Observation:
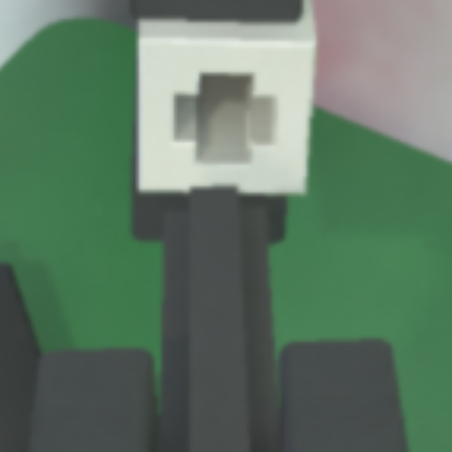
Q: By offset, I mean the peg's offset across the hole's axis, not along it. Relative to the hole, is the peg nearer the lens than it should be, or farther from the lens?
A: Nearer
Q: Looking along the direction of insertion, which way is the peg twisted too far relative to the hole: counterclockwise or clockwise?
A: counterclockwise
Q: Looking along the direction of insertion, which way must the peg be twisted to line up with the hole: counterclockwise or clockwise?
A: clockwise
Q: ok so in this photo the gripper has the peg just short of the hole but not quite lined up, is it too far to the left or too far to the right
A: too far to the left
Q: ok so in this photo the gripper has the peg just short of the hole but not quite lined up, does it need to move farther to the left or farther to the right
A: farther to the right
